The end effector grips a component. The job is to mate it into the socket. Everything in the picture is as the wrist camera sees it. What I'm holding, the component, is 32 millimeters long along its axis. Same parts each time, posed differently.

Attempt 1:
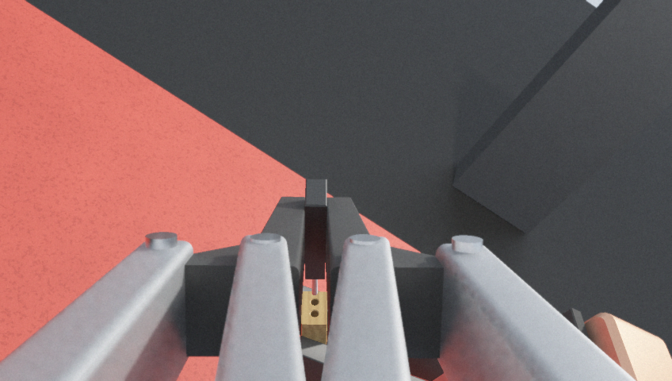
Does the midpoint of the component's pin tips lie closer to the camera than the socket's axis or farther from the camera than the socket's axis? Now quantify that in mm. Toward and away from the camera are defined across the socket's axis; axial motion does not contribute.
0 mm

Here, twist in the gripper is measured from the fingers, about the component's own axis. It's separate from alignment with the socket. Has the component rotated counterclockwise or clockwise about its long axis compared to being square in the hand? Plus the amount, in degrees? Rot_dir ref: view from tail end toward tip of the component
0°
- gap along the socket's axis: 8 mm

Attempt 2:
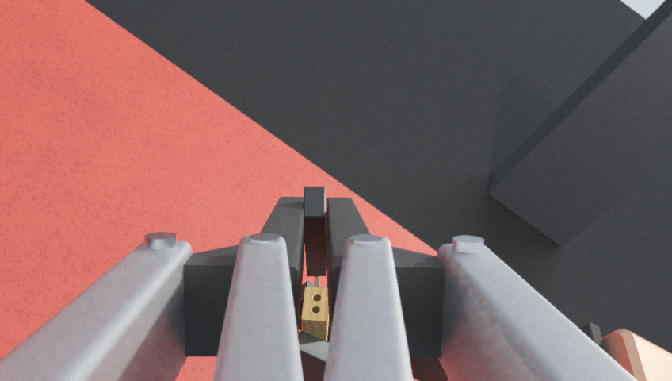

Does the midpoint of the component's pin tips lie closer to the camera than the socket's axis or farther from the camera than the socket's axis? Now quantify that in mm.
farther, 3 mm

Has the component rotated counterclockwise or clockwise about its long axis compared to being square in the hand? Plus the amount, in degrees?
0°
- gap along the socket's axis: 6 mm

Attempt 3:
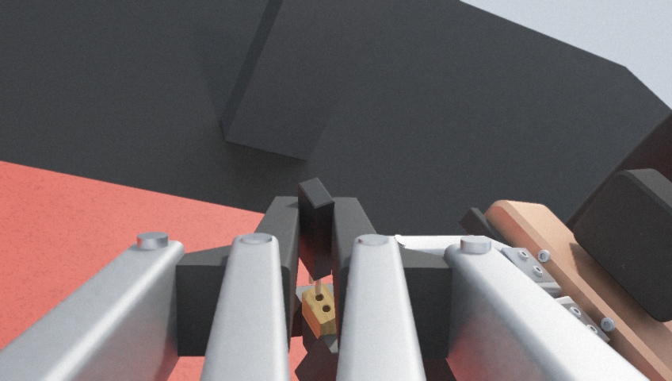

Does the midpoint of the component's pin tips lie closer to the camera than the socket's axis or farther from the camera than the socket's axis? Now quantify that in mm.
farther, 4 mm

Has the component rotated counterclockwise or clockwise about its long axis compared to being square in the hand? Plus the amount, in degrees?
counterclockwise, 27°
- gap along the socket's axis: 1 mm

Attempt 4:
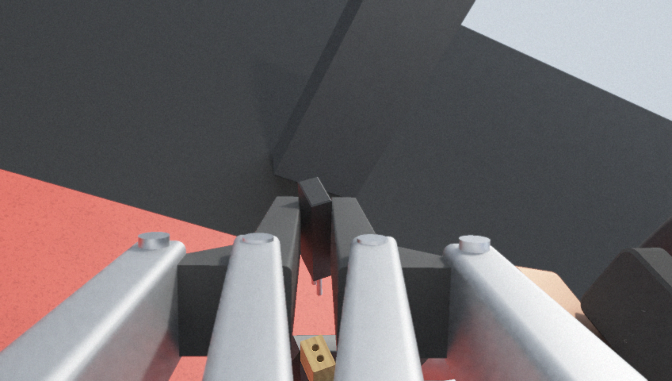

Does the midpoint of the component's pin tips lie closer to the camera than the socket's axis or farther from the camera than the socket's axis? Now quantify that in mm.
farther, 2 mm

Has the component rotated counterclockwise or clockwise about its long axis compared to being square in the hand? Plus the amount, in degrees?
counterclockwise, 22°
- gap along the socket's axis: 25 mm

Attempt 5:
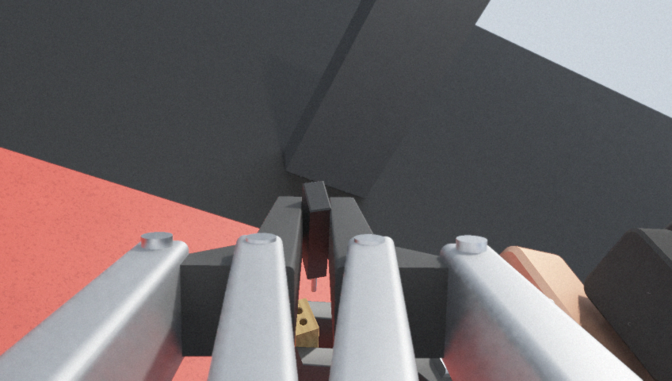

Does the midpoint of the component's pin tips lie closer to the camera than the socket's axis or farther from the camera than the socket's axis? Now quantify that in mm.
farther, 1 mm

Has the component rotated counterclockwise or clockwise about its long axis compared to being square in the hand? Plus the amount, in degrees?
counterclockwise, 12°
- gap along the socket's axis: 12 mm

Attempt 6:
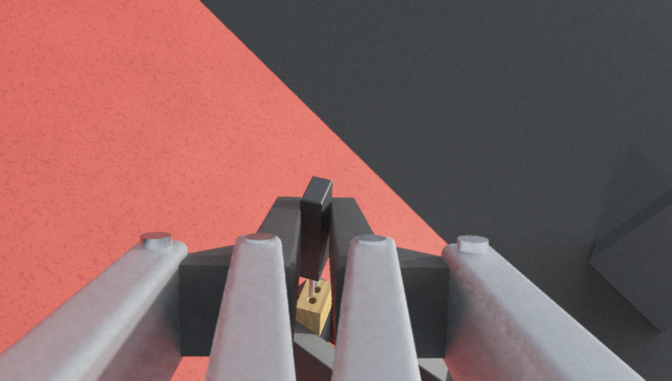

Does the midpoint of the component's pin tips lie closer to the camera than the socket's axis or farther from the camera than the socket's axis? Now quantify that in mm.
0 mm

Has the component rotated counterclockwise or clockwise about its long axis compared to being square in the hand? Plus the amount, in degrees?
clockwise, 17°
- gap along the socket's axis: 2 mm

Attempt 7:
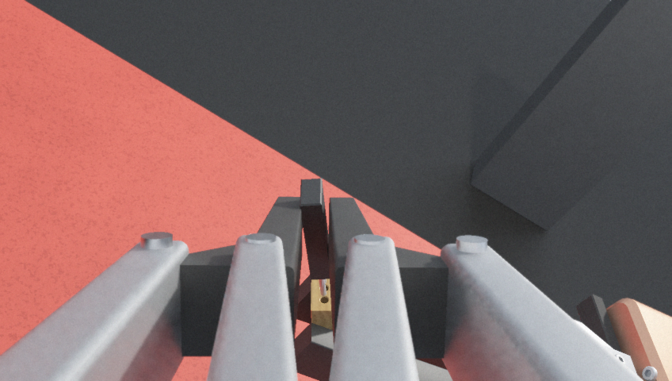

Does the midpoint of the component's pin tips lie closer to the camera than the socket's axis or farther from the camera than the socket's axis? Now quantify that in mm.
0 mm

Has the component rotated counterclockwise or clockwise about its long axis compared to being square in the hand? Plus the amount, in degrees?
0°
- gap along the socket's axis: 2 mm
